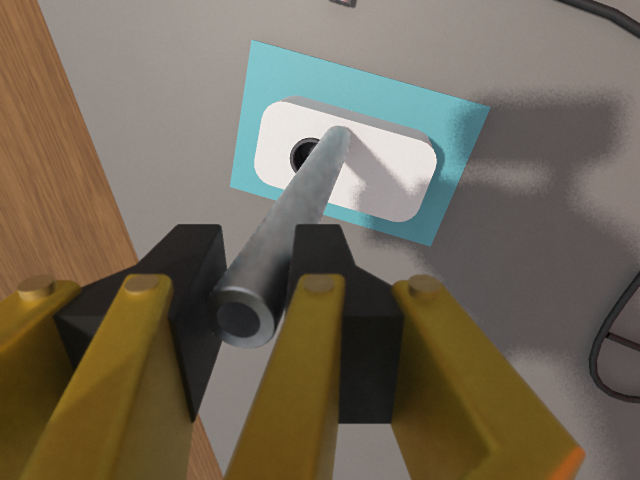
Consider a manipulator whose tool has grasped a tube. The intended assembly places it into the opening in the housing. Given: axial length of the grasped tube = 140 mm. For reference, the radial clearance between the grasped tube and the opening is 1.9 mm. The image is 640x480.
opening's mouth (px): (310, 160)
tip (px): (337, 139)
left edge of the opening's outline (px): (293, 159)
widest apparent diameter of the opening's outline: 35 px
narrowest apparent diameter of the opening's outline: 33 px
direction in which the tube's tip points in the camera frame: [0.17, -0.45, 0.88]
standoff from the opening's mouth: 3.5 mm
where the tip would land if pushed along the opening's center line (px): (338, 138)
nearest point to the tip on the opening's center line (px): (309, 162)
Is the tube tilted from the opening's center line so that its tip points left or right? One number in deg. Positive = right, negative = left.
0
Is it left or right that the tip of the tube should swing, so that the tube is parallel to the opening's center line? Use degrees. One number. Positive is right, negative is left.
0
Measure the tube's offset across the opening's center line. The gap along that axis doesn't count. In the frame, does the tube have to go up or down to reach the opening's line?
It has to go down in the frame.
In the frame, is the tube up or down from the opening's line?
It's up from the line in the frame.
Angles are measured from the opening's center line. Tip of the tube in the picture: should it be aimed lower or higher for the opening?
lower
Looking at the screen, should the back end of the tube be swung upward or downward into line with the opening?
upward
